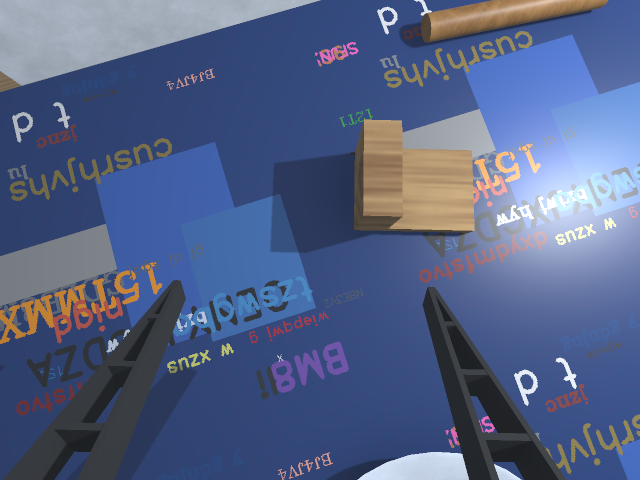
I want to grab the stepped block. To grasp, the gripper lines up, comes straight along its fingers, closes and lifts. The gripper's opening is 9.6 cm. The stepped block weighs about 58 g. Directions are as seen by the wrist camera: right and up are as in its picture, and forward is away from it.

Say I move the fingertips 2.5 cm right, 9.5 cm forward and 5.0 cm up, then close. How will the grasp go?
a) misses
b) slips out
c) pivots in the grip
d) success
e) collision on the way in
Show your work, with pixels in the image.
Open fingertips: [275, 194] and [420, 198]
Their height above the table: 1.7 cm
Way in: clear.
The fingers overlap it by 3.3 cm from their tips.
Width at the pads: 2.3 cm
Once gripped, the pads press on it head-on.
Weight: about 58 g
Center of mass: [394, 184]
The pads can hold that.
Answer: d

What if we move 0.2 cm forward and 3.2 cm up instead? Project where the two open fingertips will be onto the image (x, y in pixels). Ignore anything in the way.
[185, 209] and [423, 215]

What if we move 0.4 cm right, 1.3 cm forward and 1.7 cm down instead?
[203, 325] and [424, 330]

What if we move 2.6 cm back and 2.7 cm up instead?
[153, 218] and [447, 226]

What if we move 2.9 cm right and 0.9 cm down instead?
[256, 311] and [497, 317]

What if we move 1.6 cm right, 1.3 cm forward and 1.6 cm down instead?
[231, 322] and [453, 328]

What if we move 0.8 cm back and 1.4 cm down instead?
[175, 329] and [430, 335]

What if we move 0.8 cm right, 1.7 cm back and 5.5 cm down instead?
[187, 453] and [461, 460]
